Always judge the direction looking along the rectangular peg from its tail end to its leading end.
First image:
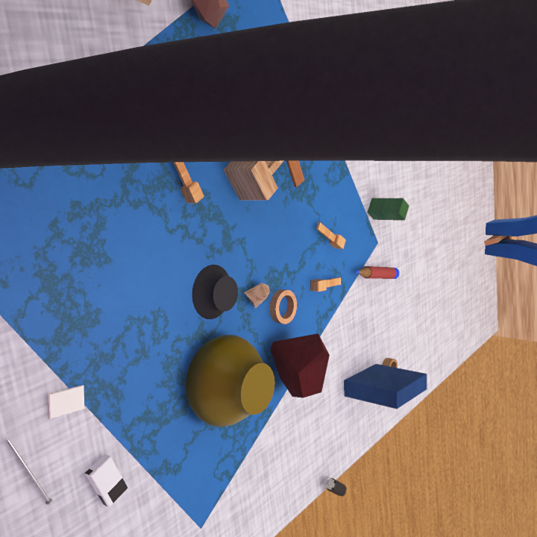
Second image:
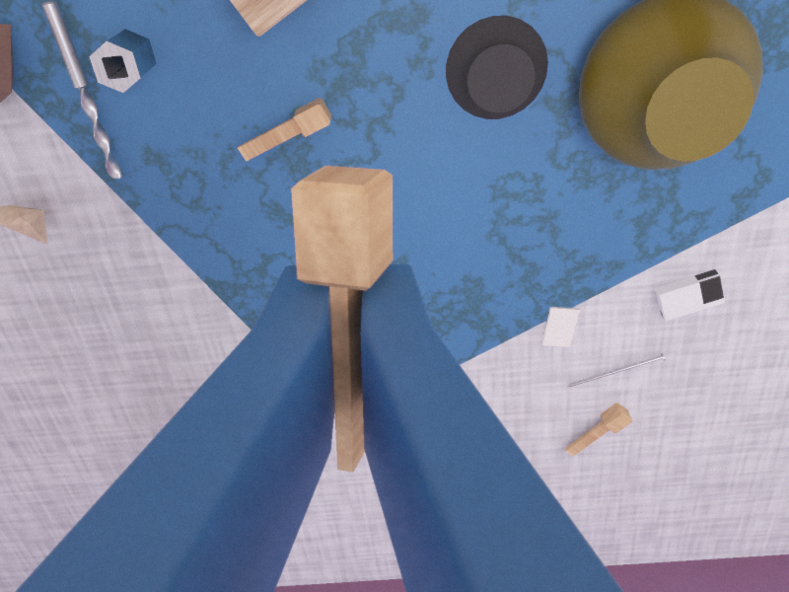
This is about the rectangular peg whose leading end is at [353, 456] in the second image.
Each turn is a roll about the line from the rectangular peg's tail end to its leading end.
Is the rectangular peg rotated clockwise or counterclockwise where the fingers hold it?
Clockwise
